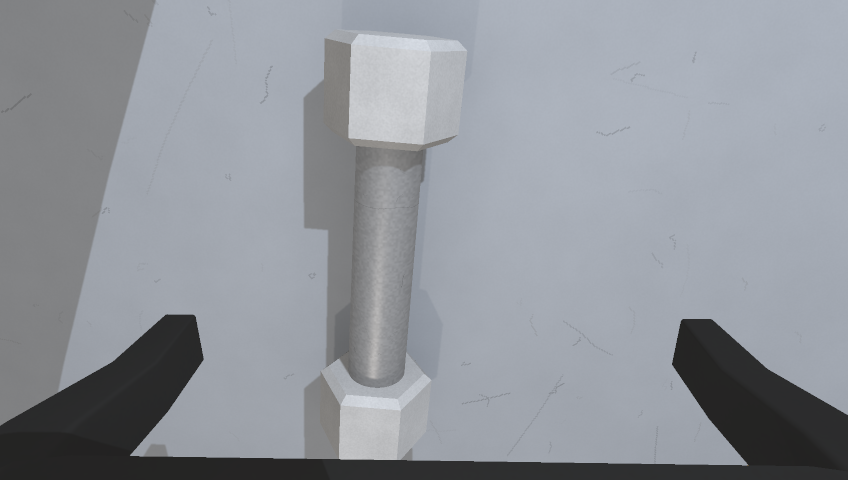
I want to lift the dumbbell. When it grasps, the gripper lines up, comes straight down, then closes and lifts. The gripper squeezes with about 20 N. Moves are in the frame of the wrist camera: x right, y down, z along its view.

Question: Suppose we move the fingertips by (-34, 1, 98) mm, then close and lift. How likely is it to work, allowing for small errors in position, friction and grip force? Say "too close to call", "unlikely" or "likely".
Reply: too close to call

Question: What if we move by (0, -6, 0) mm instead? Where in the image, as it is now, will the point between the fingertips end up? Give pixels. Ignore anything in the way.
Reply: (435, 312)

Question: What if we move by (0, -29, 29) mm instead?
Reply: (433, 214)

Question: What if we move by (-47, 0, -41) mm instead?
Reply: (104, 394)

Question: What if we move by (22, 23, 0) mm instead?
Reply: (536, 446)

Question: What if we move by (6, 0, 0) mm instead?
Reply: (461, 340)

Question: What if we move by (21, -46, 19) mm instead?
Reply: (516, 144)

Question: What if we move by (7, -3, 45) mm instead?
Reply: (454, 303)
